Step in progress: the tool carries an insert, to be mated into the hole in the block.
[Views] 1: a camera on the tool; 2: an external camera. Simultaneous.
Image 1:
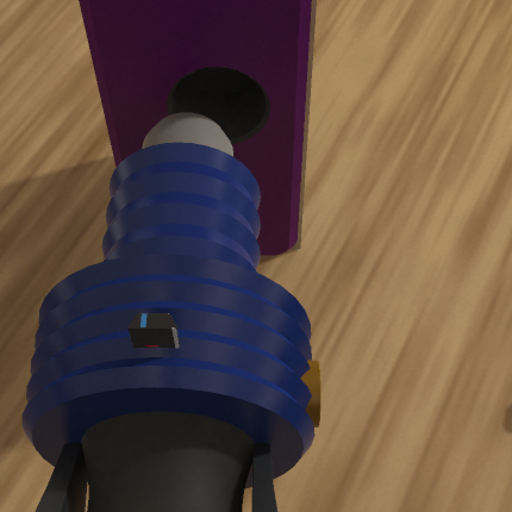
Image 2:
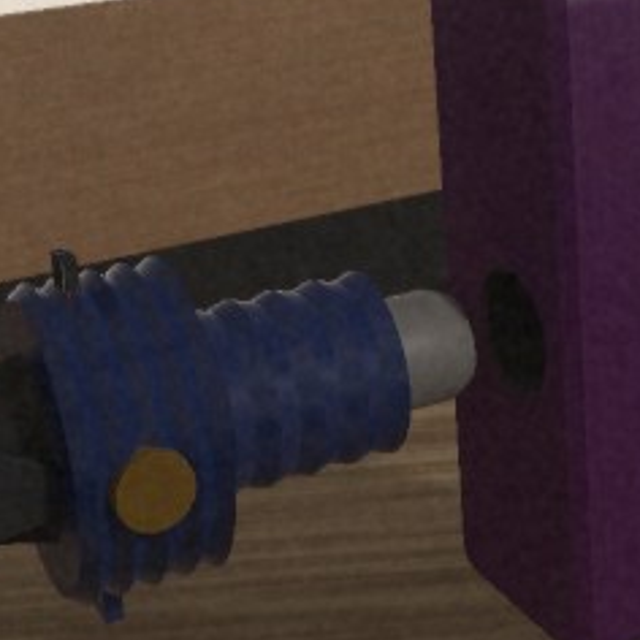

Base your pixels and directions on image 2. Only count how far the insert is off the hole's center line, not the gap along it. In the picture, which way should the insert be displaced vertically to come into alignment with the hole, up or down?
Down
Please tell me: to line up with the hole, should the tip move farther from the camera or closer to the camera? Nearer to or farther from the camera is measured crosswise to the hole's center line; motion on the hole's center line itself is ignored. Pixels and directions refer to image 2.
Closer
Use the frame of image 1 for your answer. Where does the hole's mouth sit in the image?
x=218, y=108
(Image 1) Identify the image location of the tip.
x=188, y=139
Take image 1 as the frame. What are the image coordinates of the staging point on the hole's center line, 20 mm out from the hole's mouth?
x=215, y=195
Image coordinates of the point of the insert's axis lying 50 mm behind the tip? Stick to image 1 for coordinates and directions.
x=172, y=397
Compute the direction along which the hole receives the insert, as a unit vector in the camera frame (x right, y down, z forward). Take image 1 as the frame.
[0.00, -0.86, 0.51]
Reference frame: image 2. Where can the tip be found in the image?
x=454, y=339
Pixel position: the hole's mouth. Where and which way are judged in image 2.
x=512, y=333
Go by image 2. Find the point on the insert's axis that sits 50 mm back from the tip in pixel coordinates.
x=100, y=430
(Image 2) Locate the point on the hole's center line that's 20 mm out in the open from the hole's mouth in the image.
x=380, y=367
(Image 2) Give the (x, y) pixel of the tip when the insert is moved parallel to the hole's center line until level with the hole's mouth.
x=494, y=329
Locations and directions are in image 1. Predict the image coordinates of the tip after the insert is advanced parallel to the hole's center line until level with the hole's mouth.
x=190, y=112
